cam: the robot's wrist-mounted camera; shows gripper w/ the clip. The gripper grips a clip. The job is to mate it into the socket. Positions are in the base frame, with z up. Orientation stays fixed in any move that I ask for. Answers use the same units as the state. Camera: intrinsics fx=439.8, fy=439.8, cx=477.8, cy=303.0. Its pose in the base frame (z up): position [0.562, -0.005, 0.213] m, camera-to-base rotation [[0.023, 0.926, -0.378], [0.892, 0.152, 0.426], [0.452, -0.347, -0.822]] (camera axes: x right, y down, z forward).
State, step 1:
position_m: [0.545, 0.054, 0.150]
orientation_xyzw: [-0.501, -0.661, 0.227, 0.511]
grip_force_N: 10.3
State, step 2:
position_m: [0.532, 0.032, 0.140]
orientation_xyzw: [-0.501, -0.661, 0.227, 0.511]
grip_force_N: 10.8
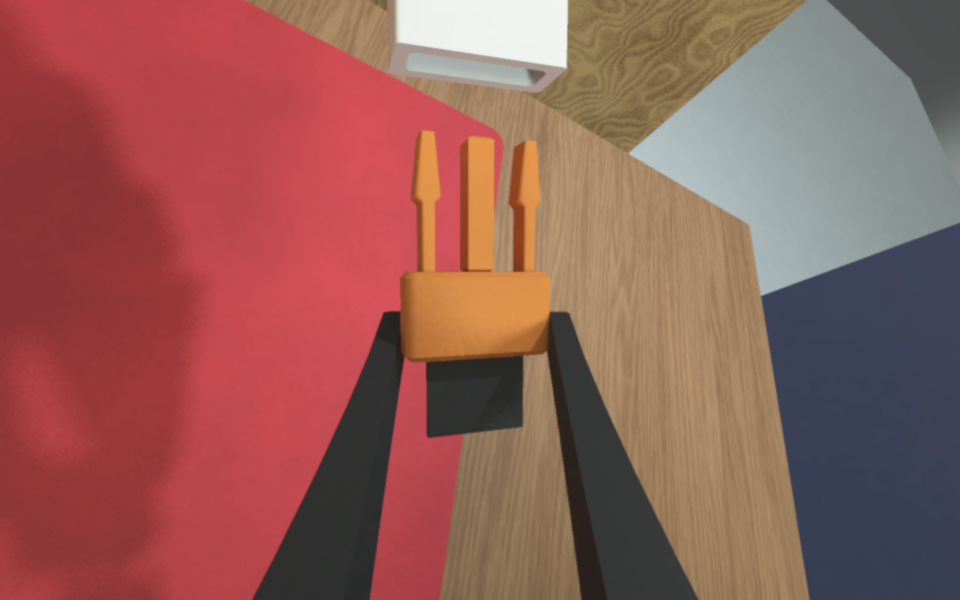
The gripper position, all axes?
[0.532, 0.032, 0.140]
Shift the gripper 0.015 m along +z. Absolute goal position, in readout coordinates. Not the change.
[0.532, 0.032, 0.155]
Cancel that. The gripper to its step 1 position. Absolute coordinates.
[0.545, 0.054, 0.150]
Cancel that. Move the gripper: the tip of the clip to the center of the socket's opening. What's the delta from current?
[-0.011, -0.002, 0.005]
